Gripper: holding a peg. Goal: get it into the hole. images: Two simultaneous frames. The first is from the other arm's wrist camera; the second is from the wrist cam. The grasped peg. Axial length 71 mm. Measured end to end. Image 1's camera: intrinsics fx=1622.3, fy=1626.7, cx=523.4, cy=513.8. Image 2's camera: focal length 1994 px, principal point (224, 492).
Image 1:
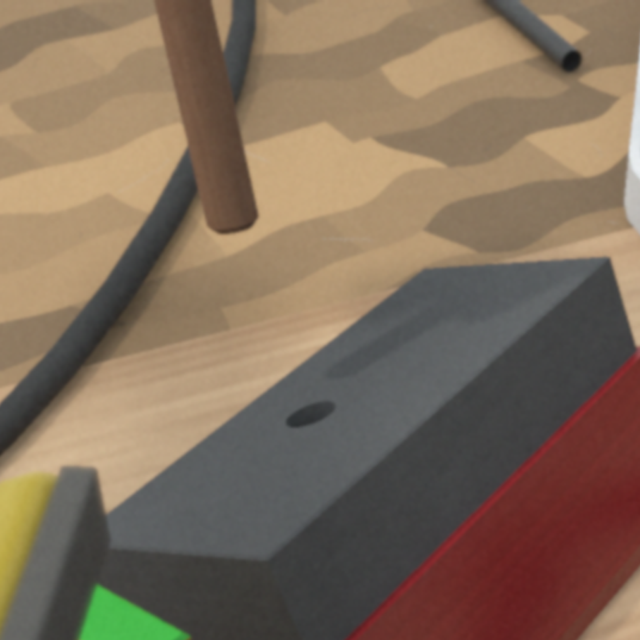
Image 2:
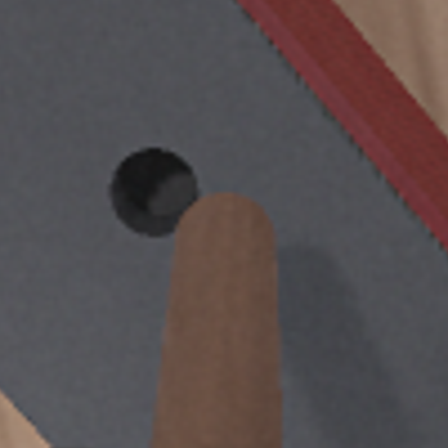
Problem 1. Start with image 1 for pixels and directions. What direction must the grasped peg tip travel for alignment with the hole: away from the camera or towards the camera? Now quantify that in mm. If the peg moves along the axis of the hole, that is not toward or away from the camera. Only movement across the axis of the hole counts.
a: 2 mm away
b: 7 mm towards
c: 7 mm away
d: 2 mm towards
b
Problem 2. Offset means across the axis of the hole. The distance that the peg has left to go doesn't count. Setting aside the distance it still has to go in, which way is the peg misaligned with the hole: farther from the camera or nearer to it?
Farther
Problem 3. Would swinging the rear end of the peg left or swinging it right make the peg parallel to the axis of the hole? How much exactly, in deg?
8.9° left
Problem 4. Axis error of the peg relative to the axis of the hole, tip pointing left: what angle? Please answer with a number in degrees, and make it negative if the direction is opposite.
8.9
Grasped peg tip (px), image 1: (234, 228)
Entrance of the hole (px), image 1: (310, 414)
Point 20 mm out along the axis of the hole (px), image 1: (262, 293)
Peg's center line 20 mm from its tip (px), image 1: (203, 91)
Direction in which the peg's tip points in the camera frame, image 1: [0.14, 0.89, 0.43]
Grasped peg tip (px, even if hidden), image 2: (225, 237)
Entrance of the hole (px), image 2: (154, 192)
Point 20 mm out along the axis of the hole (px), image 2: (144, 222)
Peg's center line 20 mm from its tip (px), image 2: (222, 323)
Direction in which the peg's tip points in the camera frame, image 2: [0.01, -0.41, 0.91]
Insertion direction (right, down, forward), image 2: [0.01, -0.27, 0.96]
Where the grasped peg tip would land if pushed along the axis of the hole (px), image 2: (228, 192)
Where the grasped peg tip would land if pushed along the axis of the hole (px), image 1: (303, 400)
